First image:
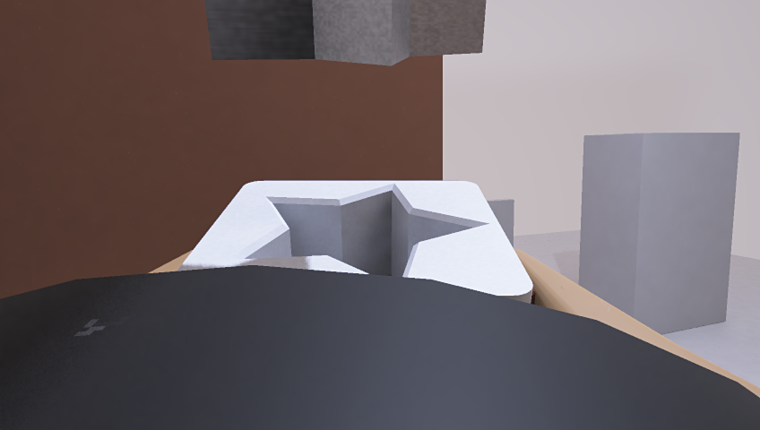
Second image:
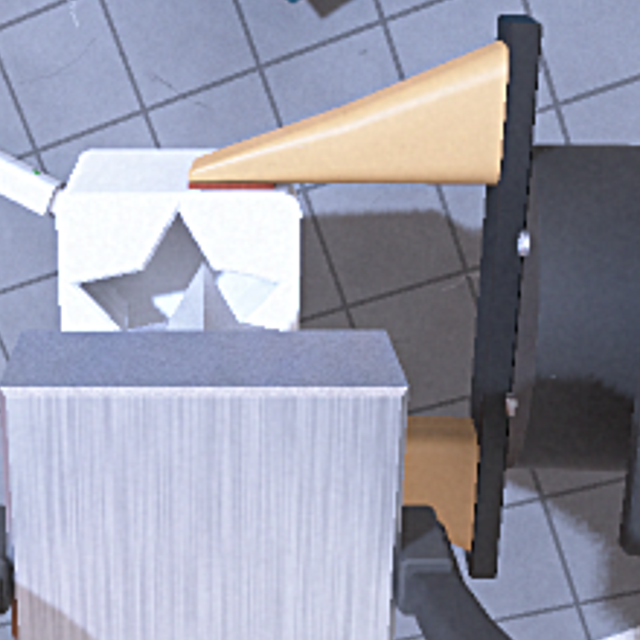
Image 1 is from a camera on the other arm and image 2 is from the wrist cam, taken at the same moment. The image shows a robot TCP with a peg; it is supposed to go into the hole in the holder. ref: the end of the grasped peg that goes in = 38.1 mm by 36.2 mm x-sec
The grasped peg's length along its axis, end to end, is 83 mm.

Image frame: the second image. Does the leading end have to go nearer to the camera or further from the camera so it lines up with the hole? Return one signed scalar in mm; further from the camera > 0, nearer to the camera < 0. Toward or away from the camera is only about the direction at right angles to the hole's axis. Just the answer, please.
-0.6
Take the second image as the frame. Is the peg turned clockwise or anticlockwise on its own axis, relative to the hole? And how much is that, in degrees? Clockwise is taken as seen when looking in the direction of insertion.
0.0 degrees
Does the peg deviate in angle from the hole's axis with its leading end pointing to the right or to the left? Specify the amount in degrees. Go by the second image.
0.0 degrees
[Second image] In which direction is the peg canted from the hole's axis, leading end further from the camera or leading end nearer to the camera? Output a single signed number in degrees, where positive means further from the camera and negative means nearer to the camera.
0.0
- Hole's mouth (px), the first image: (356, 223)
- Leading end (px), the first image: (346, 52)
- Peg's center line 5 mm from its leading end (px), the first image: (345, 16)
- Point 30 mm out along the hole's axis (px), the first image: (353, 47)
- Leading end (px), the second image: (203, 366)
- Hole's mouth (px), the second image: (179, 316)
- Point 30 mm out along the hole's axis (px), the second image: (176, 363)
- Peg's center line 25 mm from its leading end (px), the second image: (203, 414)
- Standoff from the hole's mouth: 29.6 mm
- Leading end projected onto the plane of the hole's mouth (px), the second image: (203, 320)
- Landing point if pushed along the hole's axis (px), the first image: (351, 235)
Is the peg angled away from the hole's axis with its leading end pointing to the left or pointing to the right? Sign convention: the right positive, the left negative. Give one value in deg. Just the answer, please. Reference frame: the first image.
0.0
